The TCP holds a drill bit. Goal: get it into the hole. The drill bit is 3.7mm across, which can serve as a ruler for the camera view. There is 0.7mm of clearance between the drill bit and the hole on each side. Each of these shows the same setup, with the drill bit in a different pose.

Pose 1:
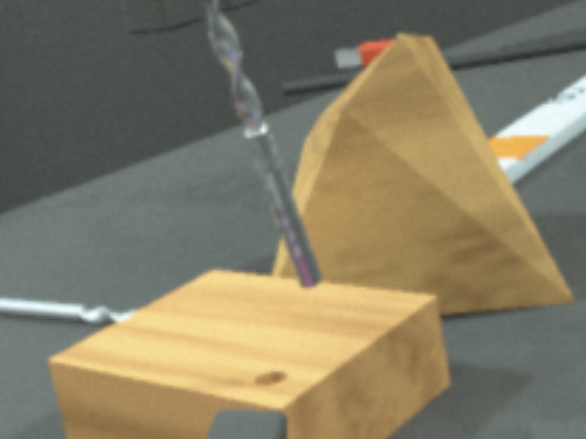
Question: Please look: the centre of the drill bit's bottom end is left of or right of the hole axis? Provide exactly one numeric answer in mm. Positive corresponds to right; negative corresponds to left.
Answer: 9

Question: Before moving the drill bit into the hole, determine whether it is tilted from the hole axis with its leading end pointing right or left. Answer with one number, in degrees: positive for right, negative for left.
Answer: 8.6

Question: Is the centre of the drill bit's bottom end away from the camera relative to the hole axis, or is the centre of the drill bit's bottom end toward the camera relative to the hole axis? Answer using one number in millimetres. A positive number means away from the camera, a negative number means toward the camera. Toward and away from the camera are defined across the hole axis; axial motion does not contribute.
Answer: -7
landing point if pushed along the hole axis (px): (329, 383)

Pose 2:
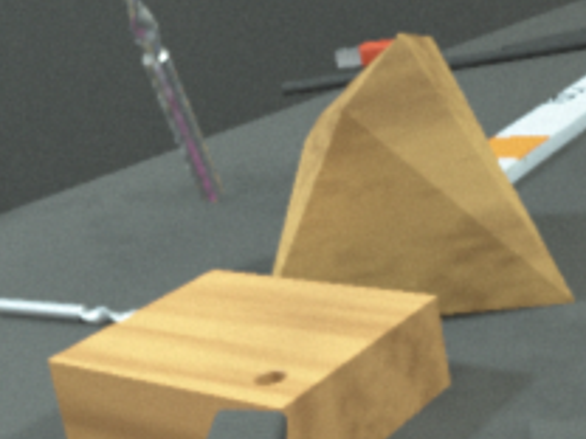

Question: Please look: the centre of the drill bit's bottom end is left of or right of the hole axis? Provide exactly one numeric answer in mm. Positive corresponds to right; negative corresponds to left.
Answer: -3

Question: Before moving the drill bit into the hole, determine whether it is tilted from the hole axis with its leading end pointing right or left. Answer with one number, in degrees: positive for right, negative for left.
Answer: 8.6

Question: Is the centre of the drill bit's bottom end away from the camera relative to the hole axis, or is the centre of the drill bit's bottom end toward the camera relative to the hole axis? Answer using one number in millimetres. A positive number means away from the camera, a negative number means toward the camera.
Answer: 2
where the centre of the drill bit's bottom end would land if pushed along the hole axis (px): (249, 375)

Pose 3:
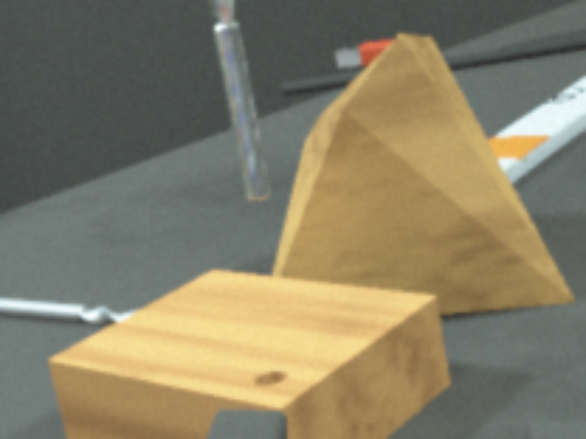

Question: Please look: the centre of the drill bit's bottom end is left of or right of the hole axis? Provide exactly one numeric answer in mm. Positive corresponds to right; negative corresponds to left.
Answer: 3

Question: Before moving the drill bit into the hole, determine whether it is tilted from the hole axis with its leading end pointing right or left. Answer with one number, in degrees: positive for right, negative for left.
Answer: 0.0

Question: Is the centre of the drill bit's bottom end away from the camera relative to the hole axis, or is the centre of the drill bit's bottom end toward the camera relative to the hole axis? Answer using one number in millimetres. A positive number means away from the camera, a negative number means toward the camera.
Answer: -1
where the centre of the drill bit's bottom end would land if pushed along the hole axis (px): (293, 375)

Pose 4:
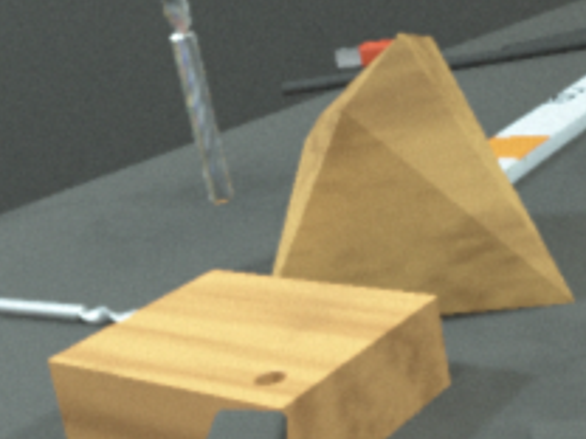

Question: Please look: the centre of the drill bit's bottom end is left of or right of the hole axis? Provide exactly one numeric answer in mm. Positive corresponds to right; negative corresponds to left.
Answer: -2

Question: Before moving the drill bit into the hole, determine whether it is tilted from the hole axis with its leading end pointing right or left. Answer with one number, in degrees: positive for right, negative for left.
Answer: 2.0

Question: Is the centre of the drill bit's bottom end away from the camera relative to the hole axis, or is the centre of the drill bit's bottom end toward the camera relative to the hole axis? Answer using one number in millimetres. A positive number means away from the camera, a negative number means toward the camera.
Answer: 3
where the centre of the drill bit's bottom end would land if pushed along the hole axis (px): (255, 371)

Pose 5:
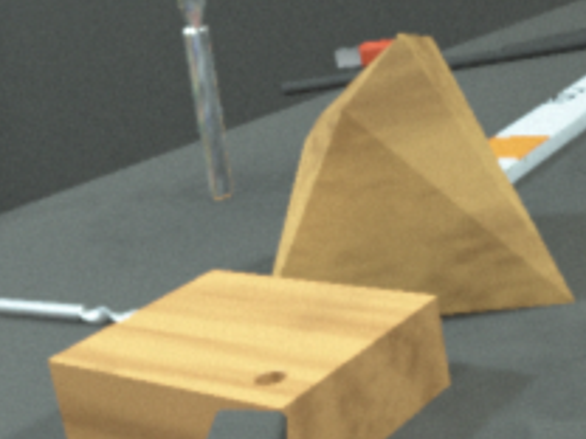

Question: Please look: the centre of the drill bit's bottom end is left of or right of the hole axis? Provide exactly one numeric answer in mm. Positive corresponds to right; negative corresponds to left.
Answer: -2

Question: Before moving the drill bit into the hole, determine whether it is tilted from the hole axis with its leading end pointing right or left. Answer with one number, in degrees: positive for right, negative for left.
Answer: -2.0

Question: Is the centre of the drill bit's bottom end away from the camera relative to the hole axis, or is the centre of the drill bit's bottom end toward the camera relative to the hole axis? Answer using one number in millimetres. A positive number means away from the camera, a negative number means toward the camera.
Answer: 3
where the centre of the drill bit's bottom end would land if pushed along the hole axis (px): (257, 370)

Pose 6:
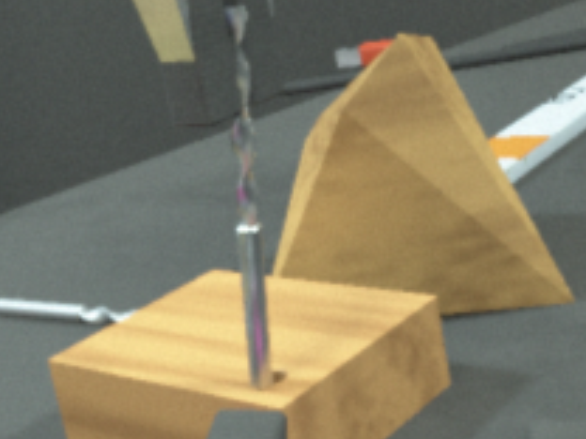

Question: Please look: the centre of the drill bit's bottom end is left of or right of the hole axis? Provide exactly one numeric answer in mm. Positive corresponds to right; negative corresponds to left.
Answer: -2

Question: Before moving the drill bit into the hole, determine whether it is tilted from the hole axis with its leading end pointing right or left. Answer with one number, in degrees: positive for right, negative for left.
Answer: -6.1

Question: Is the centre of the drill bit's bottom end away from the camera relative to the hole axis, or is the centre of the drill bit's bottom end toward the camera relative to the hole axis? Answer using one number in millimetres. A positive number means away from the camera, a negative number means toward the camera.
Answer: -3
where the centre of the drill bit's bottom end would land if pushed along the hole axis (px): (261, 386)

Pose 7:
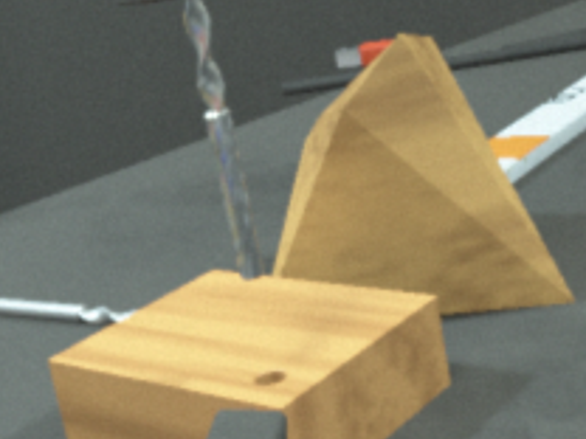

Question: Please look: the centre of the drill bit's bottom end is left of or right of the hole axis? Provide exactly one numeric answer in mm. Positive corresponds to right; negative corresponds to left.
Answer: 0

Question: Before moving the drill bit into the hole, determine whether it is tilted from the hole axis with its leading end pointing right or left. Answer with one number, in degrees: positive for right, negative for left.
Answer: 1.3

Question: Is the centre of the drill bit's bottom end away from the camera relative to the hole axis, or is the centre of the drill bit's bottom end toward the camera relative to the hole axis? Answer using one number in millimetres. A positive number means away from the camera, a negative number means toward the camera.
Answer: -2
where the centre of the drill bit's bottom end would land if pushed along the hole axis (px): (273, 381)

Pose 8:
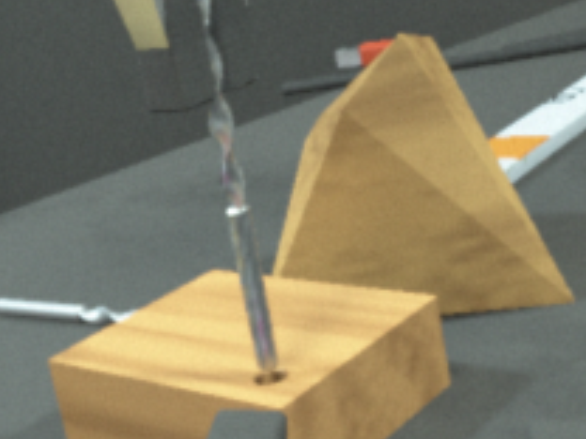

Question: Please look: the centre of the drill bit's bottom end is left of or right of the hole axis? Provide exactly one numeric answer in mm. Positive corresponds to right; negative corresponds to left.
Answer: 0

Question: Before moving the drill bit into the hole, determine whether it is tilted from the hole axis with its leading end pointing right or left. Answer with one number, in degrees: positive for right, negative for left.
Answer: 0.0

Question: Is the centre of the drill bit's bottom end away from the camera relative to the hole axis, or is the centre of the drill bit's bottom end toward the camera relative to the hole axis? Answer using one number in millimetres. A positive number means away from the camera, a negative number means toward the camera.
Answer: 0
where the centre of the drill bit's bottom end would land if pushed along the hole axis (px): (270, 376)
